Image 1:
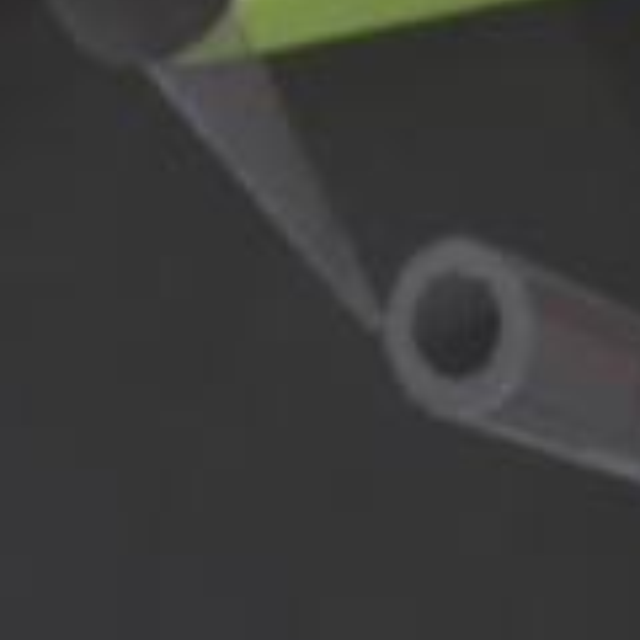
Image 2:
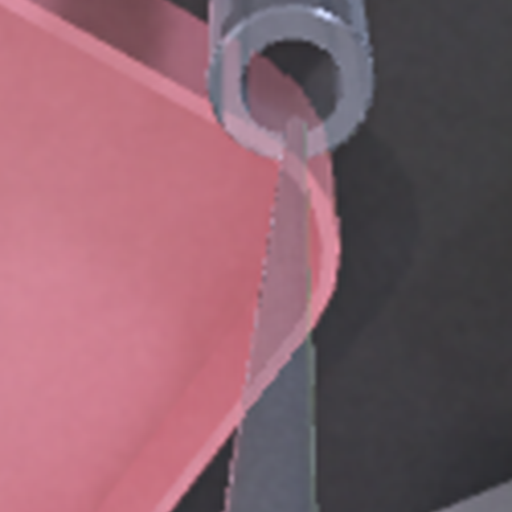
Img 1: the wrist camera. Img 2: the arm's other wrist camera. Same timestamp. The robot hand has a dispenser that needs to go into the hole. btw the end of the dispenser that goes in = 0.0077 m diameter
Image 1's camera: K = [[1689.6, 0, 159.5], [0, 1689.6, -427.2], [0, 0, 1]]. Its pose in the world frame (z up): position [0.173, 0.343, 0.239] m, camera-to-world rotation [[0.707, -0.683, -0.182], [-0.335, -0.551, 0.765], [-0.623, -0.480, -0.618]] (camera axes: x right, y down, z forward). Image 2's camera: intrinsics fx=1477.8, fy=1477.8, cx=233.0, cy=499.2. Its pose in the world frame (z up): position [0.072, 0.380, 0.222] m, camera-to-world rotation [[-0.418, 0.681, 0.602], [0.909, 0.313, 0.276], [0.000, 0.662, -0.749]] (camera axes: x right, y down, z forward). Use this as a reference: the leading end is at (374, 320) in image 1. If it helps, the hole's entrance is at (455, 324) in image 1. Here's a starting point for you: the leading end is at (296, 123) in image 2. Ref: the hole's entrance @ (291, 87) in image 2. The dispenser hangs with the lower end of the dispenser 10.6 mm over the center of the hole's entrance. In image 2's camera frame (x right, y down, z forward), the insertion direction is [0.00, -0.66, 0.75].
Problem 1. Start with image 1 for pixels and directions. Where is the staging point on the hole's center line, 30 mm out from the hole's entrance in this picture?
(245, 240)
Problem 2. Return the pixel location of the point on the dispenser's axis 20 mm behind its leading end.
(292, 194)
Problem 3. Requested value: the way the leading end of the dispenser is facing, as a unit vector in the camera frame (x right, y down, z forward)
[0.37, 0.72, 0.58]
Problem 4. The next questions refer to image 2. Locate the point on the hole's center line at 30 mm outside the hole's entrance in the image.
(303, 283)
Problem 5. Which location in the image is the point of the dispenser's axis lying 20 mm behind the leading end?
(282, 332)
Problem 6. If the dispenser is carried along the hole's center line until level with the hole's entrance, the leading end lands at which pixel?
(292, 64)
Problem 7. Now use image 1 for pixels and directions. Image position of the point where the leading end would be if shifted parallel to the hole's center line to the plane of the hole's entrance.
(443, 346)
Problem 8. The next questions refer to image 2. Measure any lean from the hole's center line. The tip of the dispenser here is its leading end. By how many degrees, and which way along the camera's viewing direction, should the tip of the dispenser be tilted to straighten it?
19° away from the camera
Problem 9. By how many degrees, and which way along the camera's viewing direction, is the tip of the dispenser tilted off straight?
19° toward the camera
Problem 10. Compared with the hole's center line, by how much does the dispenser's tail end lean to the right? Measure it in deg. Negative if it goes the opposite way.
-6
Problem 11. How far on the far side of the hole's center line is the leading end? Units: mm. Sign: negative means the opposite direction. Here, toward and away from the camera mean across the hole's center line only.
-2.1
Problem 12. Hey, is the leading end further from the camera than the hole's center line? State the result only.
No
